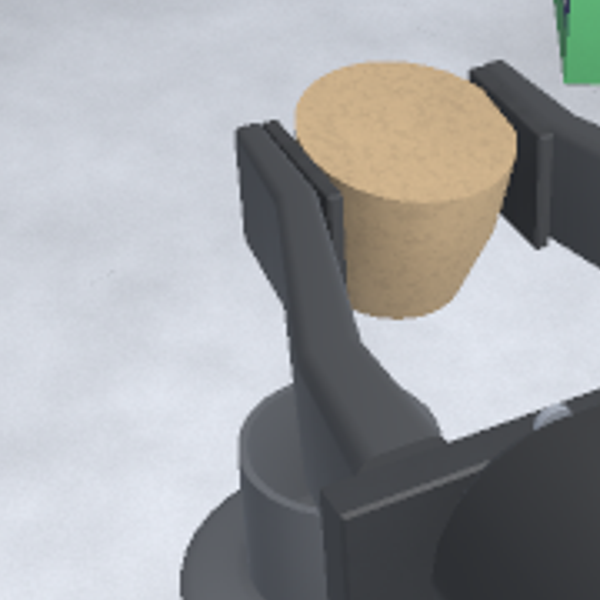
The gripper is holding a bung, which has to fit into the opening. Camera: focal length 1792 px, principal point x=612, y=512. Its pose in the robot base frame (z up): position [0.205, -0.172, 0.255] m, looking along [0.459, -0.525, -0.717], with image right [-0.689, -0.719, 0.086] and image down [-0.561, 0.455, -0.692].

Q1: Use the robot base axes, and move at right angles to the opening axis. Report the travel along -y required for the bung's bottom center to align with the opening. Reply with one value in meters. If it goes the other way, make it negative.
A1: -0.0086

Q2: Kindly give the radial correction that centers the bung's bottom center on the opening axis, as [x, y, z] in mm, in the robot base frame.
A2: [2.1, 8.6, 0.0]

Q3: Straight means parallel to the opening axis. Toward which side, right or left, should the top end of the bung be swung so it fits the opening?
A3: left

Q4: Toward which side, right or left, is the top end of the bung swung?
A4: right

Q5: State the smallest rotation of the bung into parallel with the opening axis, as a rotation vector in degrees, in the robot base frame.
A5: [-2, 7, 0]

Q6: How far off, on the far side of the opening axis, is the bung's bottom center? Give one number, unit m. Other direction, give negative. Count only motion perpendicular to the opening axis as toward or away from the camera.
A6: 0.0035

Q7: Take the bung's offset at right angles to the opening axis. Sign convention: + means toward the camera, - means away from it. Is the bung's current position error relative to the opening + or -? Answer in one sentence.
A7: The error is -.

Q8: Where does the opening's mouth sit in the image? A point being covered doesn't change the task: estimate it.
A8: x=340, y=442

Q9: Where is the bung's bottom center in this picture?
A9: x=388, y=267

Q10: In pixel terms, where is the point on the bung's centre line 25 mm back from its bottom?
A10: x=405, y=140

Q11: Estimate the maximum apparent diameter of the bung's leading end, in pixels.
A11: 150 px

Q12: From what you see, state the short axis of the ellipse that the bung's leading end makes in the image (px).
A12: 99 px

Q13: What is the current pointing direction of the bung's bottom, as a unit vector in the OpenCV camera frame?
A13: [-0.20, 0.64, 0.74]

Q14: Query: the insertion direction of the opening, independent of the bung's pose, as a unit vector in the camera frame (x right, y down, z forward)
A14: [-0.09, 0.69, 0.72]

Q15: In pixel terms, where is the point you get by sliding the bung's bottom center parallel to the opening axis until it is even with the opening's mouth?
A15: x=388, y=427

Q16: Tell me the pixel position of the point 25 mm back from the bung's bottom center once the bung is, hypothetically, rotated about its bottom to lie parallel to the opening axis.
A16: x=387, y=132

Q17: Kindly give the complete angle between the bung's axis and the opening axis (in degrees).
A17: 7°
